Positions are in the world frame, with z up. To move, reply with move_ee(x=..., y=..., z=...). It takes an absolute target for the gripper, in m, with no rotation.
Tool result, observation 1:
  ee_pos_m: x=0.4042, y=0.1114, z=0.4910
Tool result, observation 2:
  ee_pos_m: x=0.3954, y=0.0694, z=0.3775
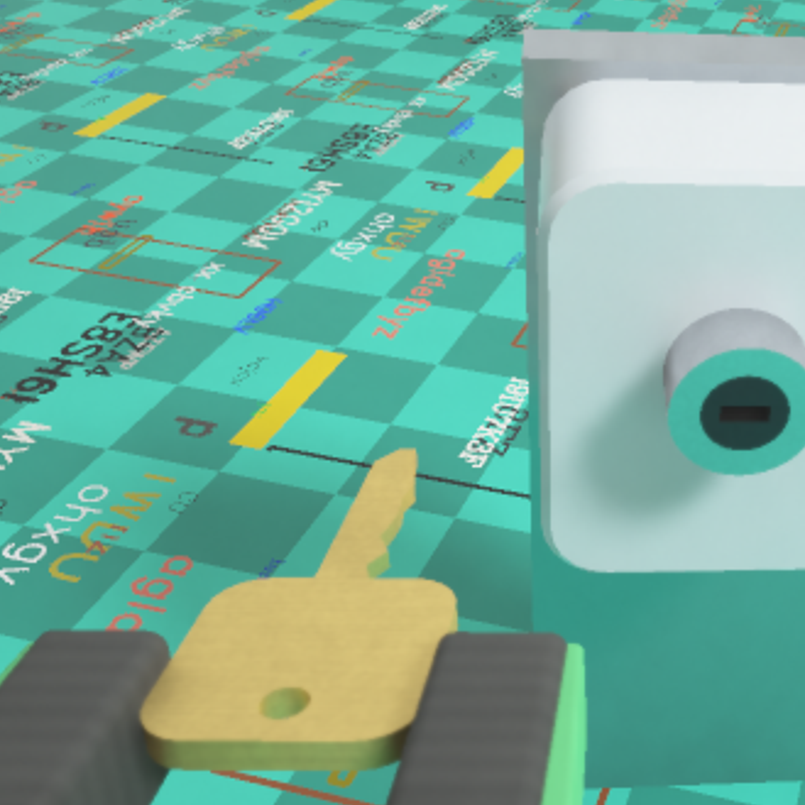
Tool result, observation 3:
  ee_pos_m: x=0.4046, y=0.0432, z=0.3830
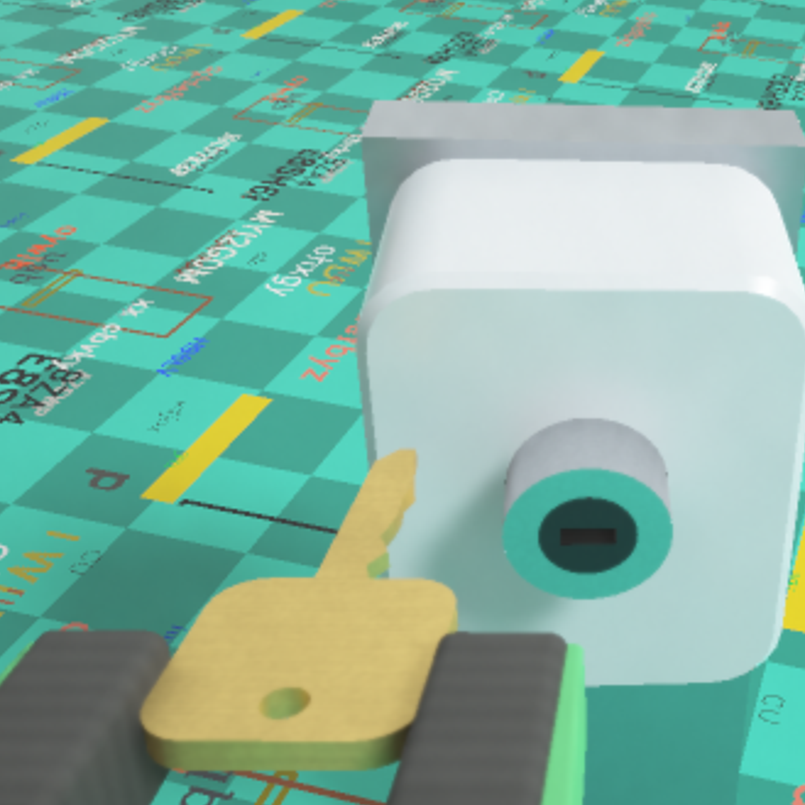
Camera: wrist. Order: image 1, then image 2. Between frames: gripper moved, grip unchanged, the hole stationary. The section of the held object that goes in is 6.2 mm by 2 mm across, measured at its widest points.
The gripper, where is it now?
x=0.4046, y=0.0432, z=0.3830
